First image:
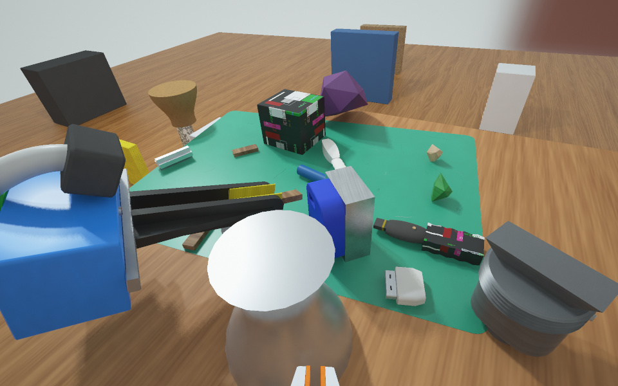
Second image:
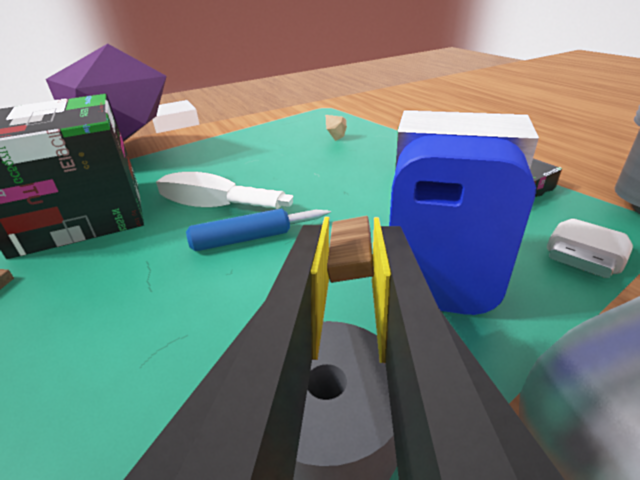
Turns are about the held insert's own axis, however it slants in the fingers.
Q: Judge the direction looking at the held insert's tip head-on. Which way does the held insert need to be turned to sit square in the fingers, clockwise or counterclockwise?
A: Counterclockwise
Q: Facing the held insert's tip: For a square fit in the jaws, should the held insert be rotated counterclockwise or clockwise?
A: Counterclockwise
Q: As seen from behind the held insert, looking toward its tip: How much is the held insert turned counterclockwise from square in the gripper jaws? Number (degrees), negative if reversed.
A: 12
